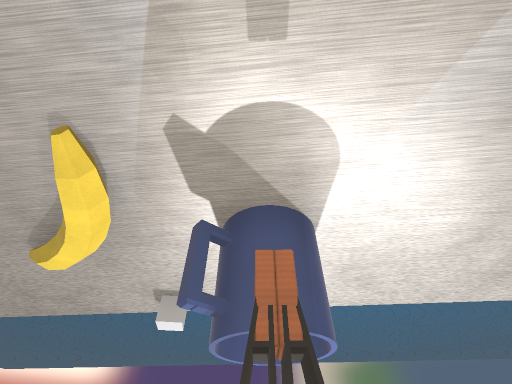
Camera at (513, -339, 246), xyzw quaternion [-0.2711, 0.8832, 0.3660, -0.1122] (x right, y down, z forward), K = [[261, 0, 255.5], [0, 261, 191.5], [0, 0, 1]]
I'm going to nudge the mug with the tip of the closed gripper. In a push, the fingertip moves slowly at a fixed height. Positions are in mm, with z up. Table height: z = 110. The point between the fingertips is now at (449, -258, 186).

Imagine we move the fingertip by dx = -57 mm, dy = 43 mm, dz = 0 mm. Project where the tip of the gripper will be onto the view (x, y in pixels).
(305, 317)

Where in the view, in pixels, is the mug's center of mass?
(263, 273)

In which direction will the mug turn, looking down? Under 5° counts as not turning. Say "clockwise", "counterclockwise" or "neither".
clockwise
